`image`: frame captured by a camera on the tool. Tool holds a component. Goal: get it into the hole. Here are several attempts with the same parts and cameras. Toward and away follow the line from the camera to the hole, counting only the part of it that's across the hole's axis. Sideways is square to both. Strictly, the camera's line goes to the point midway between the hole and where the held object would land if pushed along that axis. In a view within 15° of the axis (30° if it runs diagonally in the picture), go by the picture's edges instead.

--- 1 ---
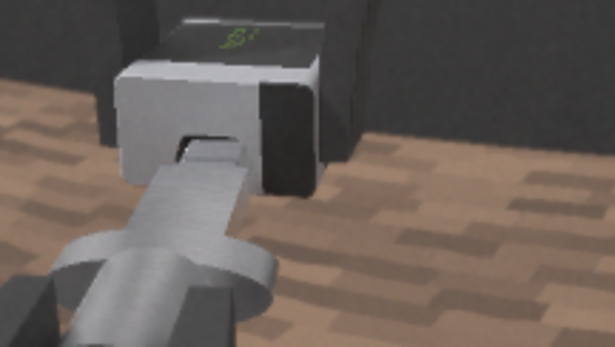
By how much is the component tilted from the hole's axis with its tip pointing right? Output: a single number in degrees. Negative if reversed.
-7

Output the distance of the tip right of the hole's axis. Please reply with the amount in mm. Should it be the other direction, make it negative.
+2

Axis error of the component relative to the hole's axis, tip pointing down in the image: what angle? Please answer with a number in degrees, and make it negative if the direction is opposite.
+1

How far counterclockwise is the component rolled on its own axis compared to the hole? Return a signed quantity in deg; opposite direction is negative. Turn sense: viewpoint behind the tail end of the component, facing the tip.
0

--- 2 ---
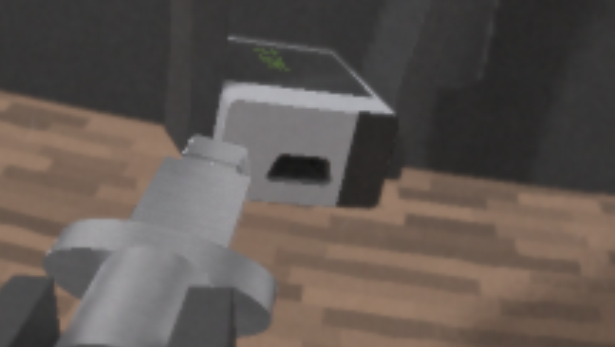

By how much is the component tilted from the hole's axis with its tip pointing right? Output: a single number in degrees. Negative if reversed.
+16

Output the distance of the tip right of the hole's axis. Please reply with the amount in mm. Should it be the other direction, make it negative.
-13

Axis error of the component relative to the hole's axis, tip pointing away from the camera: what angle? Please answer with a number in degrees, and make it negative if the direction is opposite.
+15

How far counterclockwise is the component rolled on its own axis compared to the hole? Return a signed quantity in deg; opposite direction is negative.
0

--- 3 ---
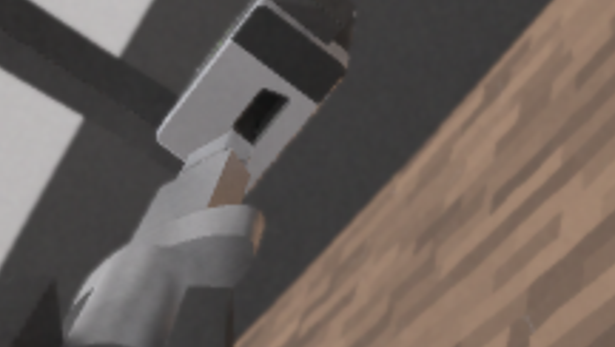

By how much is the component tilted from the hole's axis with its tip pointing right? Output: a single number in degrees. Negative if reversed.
0

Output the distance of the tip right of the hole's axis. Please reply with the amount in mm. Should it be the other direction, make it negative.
-5

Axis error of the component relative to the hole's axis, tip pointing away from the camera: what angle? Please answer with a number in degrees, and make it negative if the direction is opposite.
+2

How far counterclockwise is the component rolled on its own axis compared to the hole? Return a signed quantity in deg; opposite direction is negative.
-20

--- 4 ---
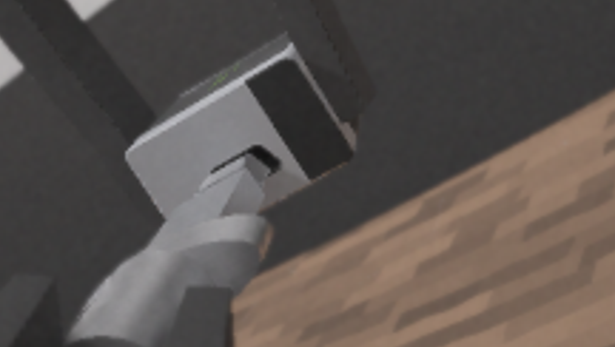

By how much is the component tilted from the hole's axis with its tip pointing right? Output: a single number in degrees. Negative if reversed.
0

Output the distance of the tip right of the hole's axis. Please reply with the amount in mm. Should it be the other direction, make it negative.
-1

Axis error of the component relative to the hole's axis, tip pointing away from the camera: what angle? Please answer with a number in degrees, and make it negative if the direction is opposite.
0

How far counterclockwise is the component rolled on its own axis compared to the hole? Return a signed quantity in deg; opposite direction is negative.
0

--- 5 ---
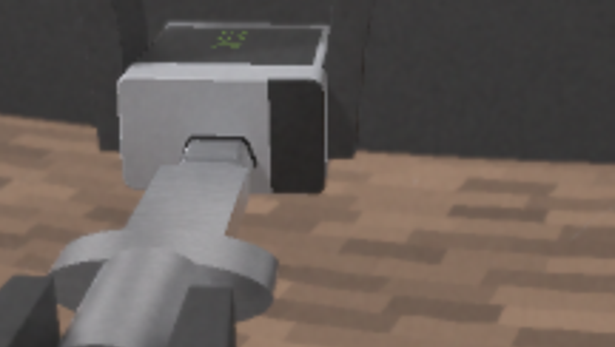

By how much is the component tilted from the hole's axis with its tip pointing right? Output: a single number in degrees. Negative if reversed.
0

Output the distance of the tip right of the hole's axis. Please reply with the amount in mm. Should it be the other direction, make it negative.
0

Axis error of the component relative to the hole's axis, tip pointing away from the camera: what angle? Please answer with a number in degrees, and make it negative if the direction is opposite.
0

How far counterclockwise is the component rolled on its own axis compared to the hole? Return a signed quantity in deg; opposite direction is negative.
0

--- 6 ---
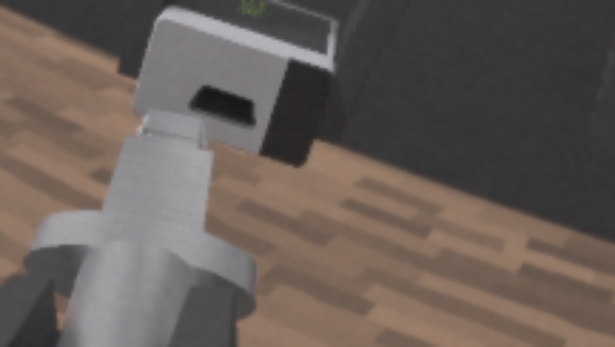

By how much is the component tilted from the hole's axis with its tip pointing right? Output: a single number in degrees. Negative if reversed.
-5

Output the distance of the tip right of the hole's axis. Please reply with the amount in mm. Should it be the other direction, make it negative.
-8

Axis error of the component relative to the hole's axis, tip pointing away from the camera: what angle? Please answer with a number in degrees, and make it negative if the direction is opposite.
-1

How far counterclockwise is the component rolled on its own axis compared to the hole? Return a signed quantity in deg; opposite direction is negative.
+6
